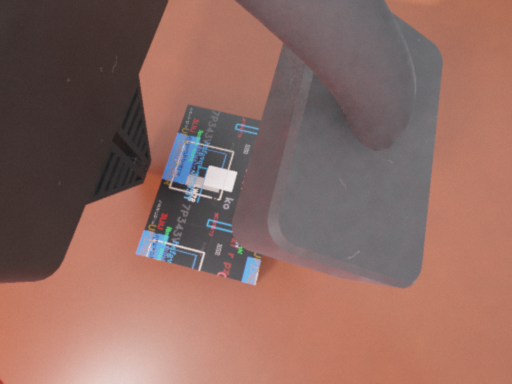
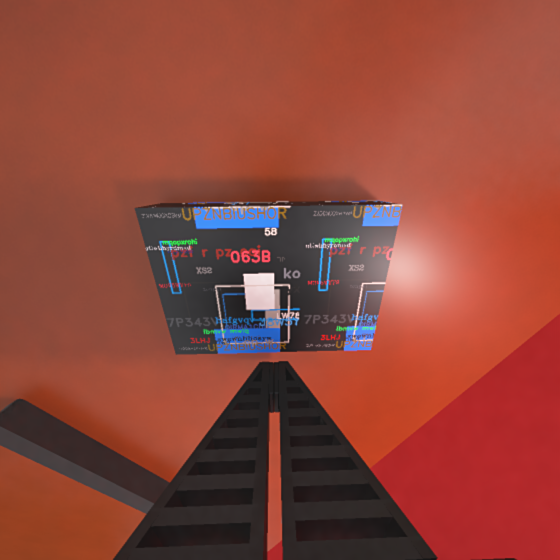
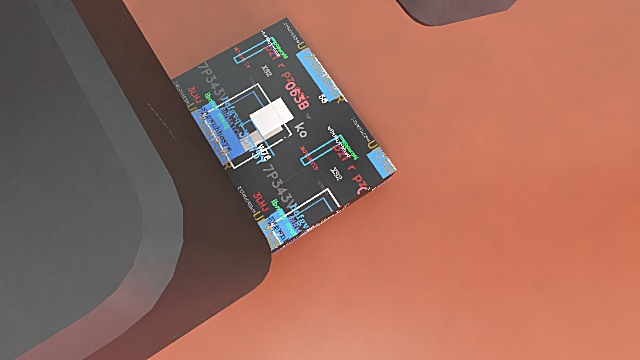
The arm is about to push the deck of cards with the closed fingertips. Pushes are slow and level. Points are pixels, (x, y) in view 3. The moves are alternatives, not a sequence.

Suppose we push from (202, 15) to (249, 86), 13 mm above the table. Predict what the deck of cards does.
It slides along with almost no turn.

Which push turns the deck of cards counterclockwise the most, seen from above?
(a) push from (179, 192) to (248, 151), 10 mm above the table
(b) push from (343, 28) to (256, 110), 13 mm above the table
(b)

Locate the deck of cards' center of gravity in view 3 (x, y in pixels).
(280, 132)

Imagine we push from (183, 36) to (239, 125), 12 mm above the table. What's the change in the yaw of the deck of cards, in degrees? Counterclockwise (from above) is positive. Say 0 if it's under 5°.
10

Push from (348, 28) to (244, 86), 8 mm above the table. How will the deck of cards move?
It slides, and turns counterclockwise by about 35° (seen from above).

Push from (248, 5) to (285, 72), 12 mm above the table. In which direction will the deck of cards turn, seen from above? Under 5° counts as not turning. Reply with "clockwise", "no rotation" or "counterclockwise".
clockwise
